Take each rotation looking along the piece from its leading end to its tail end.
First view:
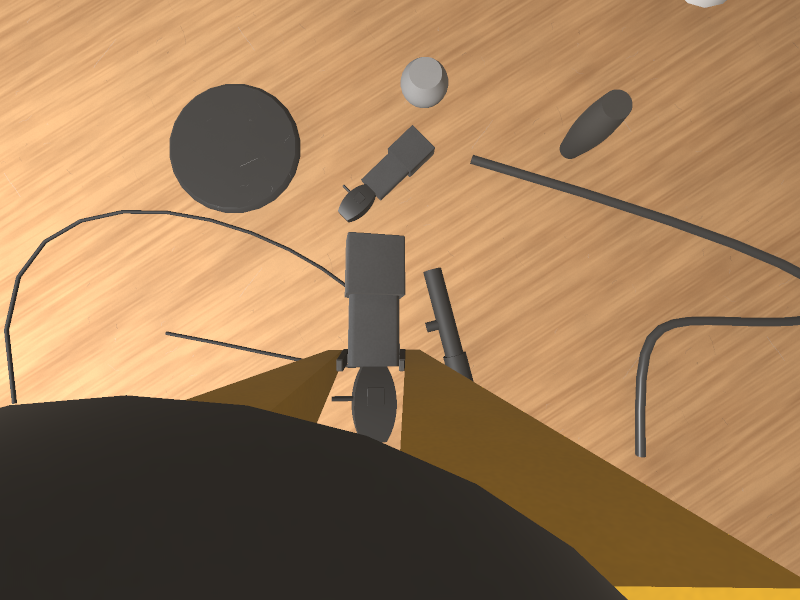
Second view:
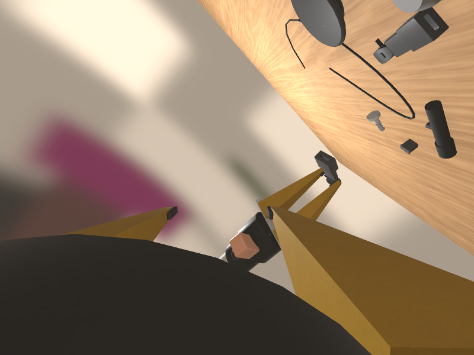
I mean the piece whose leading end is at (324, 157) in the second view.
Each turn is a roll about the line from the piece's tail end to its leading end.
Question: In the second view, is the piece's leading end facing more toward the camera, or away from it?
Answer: toward
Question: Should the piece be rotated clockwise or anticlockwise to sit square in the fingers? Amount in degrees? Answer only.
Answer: 14 degrees clockwise
